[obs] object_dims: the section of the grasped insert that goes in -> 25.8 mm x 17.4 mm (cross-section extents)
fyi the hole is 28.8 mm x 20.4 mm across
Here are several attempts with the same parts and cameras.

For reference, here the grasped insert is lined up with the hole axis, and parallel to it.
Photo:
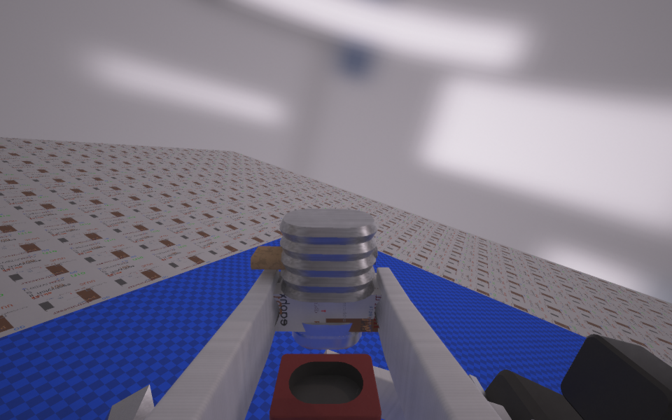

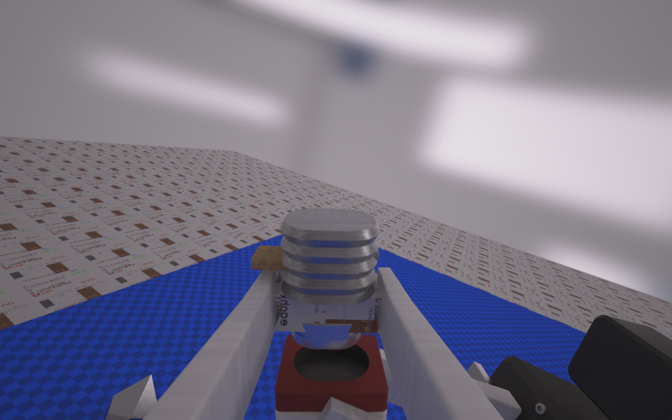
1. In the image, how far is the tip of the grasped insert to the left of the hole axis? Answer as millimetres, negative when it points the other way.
2.2

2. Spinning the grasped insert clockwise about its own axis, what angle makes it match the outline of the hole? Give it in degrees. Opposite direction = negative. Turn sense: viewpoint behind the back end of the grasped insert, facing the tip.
0
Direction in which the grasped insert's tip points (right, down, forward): [-0.04, 0.96, 0.27]
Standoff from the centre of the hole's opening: 11.5 mm

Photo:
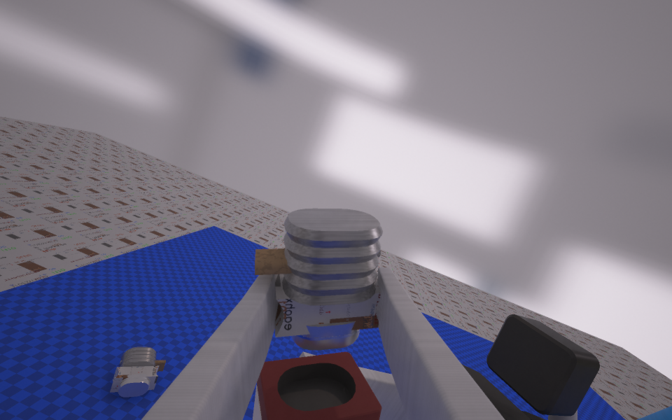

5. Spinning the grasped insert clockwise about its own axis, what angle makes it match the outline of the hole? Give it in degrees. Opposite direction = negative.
-7
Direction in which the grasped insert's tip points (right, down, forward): [-0.08, 0.96, 0.27]
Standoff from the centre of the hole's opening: 16.5 mm

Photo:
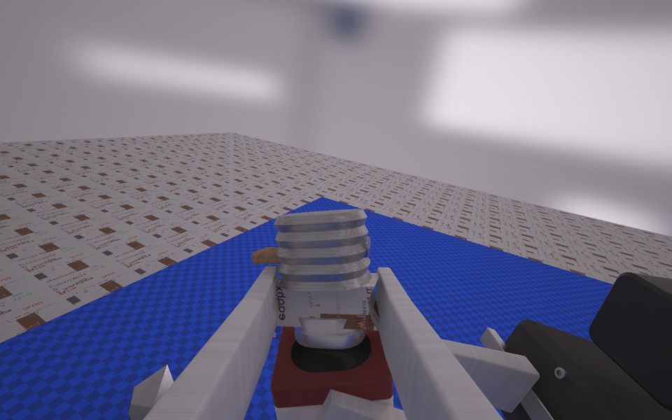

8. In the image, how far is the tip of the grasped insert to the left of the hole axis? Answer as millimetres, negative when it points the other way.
-0.2

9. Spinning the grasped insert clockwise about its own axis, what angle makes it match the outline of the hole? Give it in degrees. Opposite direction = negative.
-15
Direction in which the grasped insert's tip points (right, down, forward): [0.08, 1.00, 0.04]
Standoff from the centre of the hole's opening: 2.8 mm
